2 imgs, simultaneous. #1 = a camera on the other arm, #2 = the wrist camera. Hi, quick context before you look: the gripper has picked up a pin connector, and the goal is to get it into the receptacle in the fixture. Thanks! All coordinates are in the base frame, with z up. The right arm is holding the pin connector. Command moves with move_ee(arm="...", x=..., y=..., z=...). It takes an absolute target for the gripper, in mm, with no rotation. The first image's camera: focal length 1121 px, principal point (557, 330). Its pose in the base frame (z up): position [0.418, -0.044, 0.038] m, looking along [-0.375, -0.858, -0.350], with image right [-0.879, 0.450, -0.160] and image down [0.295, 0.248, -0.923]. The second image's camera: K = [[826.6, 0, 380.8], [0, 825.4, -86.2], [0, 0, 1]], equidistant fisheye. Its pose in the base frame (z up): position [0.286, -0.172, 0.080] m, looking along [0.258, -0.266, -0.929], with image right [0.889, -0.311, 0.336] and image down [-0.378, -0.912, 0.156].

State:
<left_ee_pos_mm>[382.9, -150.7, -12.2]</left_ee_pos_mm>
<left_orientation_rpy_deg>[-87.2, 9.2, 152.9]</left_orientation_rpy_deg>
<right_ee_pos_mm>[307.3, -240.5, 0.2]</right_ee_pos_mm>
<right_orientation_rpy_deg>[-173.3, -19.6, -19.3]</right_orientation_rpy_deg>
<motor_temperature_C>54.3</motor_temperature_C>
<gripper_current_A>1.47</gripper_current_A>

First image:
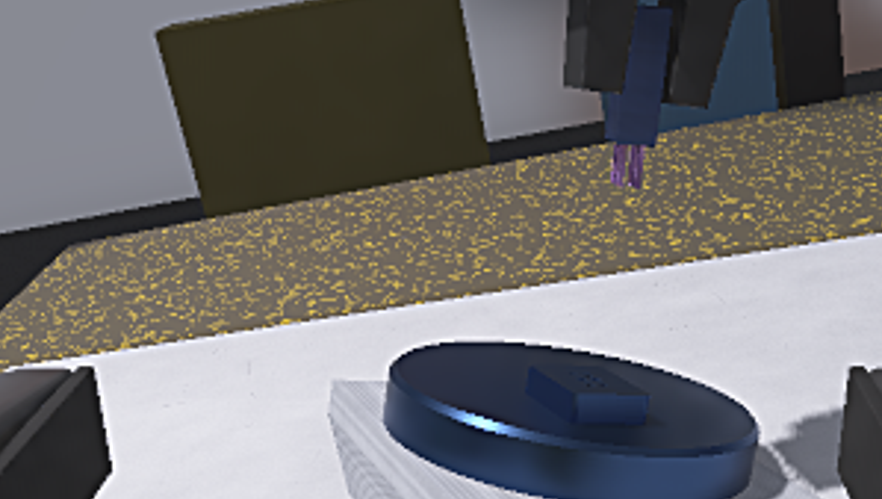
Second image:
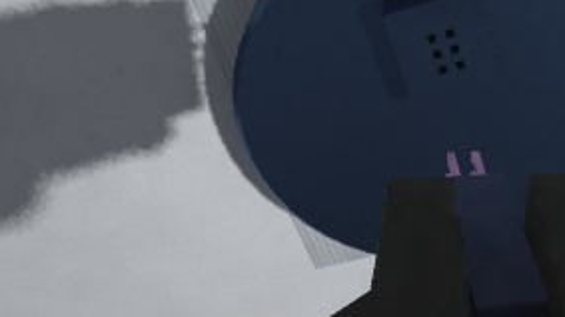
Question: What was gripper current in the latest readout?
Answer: 1.47 A
